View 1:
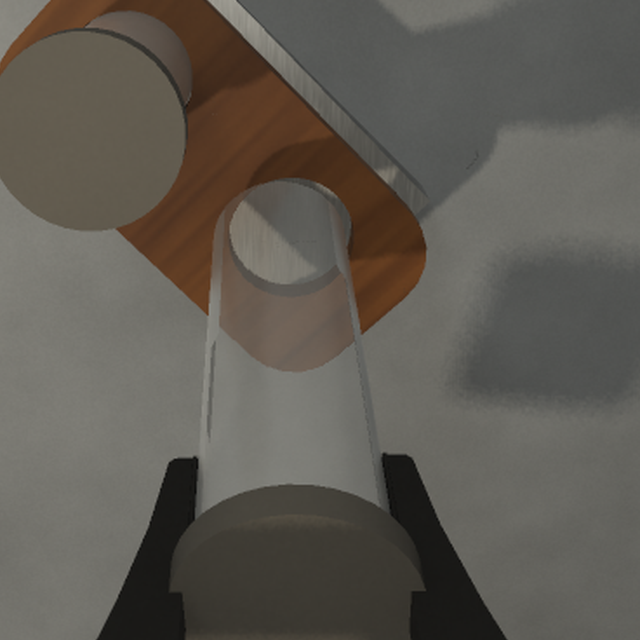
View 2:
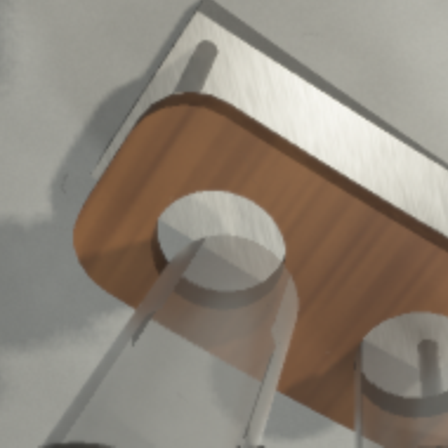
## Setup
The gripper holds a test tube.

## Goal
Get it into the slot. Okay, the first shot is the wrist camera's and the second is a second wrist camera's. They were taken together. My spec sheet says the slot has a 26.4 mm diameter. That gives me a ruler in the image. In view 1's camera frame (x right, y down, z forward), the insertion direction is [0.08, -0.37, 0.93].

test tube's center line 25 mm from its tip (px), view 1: (281, 305)
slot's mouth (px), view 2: (217, 251)
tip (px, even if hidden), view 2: (229, 299)
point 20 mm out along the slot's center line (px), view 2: (204, 302)
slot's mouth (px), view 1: (290, 238)
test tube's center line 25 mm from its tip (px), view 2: (204, 350)
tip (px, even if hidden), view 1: (278, 239)
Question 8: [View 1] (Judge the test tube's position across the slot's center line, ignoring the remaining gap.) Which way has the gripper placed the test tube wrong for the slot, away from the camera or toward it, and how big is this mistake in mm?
Toward the camera, 4 mm.
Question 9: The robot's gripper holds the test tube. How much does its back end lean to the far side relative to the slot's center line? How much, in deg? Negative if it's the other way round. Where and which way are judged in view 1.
10
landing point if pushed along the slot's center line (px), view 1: (278, 220)
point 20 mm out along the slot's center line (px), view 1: (293, 271)
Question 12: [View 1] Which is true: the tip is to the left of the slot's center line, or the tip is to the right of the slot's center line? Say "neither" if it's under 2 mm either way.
left
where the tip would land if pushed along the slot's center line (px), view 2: (236, 267)
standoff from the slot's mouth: 13 mm
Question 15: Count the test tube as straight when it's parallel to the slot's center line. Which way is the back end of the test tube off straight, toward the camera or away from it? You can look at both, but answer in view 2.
Toward the camera, by 9°.
